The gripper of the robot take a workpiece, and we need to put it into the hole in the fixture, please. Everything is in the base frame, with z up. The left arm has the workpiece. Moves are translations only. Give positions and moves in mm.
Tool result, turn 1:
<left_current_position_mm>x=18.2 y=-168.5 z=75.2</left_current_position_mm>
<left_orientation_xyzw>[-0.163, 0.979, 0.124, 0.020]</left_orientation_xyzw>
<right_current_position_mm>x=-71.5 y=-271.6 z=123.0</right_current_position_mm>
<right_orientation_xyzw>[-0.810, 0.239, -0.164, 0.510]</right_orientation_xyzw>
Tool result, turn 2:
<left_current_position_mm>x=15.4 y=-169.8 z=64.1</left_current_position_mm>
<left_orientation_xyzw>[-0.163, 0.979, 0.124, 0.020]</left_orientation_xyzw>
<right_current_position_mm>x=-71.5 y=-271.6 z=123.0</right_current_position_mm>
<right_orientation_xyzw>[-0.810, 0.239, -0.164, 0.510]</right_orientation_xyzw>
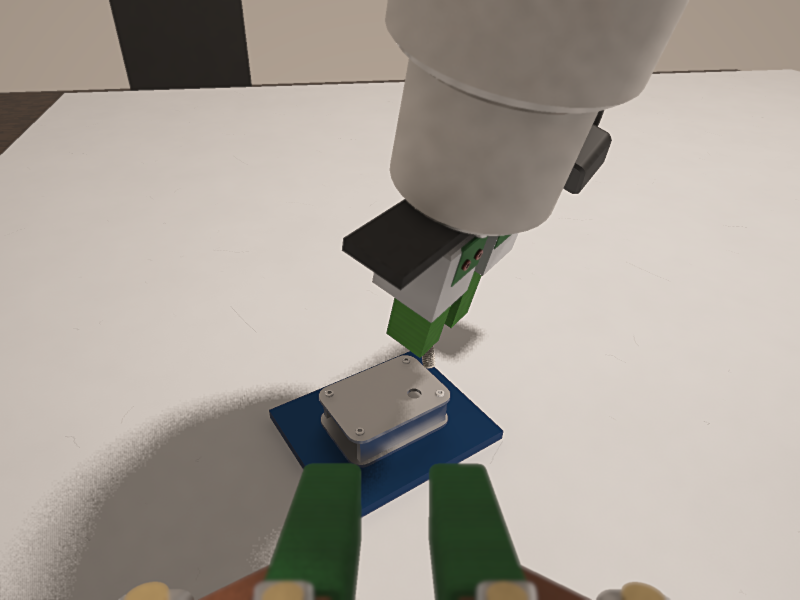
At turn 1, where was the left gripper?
x=18.2 y=-168.5 z=75.2
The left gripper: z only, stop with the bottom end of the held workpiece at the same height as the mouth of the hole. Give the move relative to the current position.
x=0.0 y=0.0 z=-21.0
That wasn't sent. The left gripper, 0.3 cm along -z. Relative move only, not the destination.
x=0.0 y=0.0 z=-3.0
